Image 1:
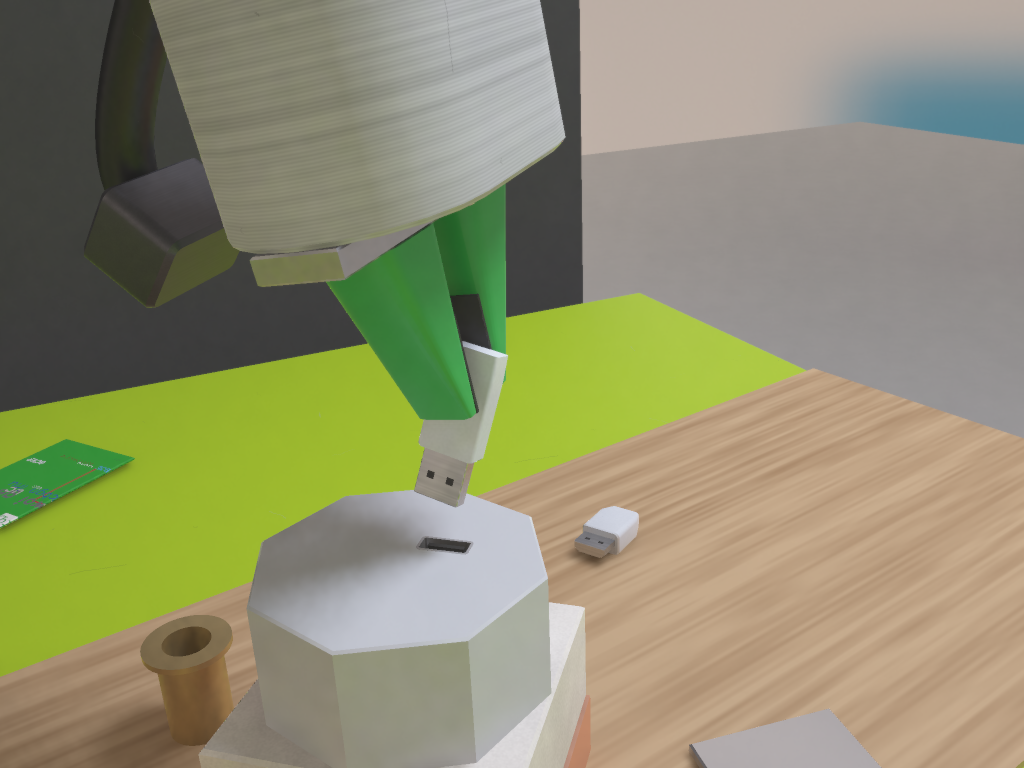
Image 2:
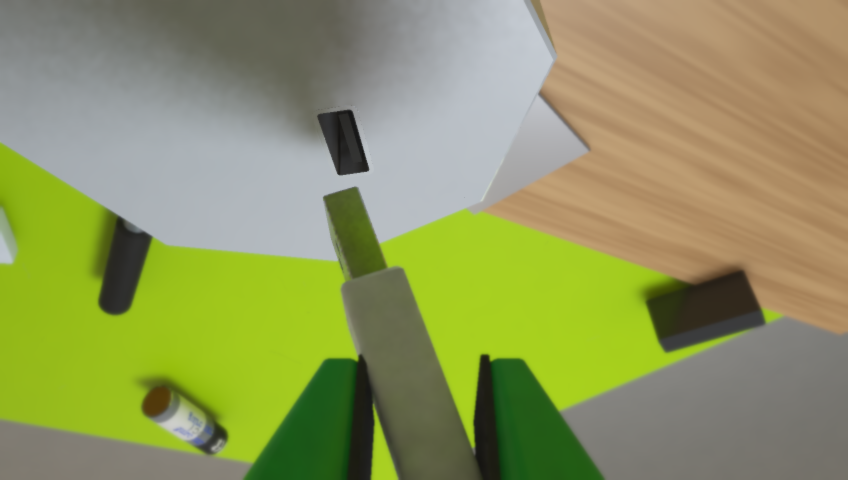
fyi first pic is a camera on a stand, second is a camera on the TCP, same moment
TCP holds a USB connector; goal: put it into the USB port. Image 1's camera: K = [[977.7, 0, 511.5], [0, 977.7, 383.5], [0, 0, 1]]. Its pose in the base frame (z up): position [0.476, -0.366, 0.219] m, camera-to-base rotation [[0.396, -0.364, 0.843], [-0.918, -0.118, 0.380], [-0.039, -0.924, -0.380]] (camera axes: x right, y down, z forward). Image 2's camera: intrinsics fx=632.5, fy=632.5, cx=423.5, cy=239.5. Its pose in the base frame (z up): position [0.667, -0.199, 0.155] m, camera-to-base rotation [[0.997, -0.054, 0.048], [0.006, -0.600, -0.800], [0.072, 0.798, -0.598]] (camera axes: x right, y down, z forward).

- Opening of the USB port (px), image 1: (444, 545)
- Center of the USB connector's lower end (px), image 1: (438, 498)
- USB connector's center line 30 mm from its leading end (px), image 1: (468, 382)
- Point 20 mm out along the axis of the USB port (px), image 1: (439, 474)
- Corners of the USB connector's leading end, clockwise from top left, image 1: (413, 491), (421, 488), (463, 504), (456, 508)
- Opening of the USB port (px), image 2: (344, 144)
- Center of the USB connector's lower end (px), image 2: (343, 213)
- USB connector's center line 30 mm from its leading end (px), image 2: (423, 440)
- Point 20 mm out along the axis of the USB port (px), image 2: (344, 258)
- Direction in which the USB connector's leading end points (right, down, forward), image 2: [-0.35, -0.85, 0.40]
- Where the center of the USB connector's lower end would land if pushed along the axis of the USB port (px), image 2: (343, 140)
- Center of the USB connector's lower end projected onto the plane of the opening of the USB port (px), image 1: (442, 544)

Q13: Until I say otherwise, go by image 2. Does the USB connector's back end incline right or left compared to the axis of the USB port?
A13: Right

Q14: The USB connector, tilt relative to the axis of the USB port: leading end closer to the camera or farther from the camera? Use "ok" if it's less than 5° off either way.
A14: Closer

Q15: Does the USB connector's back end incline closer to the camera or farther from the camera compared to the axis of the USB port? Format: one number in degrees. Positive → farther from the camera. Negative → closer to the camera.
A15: 10

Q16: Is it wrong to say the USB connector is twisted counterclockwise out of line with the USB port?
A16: Yes

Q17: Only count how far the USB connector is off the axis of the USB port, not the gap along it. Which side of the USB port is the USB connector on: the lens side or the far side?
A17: the lens side

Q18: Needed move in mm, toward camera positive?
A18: -1 mm

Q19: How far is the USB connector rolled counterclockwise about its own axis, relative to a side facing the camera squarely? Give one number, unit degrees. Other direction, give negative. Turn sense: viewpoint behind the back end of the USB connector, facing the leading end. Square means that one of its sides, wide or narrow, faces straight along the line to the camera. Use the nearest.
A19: -5

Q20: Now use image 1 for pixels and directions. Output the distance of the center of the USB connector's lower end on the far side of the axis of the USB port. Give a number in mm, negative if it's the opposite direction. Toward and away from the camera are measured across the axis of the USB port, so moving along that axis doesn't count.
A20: 0

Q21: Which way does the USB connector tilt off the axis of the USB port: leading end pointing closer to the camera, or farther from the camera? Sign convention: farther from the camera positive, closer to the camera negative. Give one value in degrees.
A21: -9

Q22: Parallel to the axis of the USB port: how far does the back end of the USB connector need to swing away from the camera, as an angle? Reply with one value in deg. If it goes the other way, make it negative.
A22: -9

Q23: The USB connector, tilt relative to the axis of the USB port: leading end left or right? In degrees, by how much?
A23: Left, 18°

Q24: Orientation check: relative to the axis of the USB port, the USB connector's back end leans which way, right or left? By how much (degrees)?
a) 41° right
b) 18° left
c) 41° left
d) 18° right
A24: d
